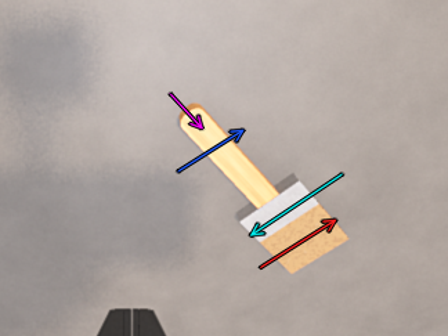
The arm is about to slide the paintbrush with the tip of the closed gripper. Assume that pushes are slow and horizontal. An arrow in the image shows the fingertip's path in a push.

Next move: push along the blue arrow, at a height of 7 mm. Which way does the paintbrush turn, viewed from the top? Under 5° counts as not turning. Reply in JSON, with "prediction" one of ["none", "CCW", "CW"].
{"prediction": "CW"}
